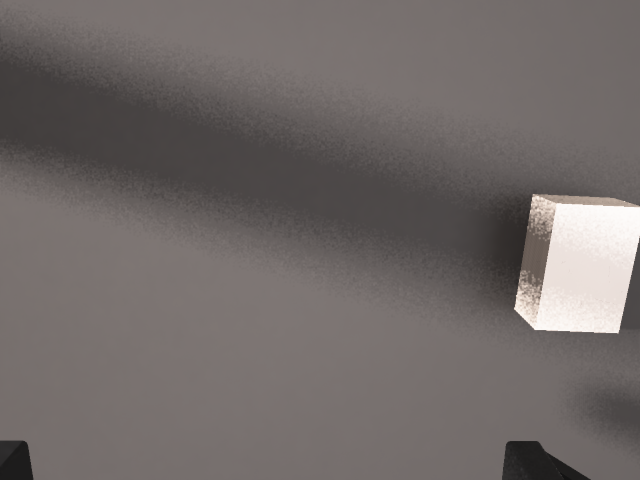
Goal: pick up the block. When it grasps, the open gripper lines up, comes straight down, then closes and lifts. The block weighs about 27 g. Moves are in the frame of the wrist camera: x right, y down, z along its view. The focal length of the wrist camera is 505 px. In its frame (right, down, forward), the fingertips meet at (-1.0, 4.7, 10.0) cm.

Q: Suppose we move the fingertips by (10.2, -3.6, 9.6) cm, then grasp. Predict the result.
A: It's held firmly, and lifts cleanly.

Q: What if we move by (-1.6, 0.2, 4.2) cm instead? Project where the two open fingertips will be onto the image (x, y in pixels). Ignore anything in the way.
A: (62, 413) and (390, 414)

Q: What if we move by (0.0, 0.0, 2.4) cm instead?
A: (90, 432) and (465, 432)
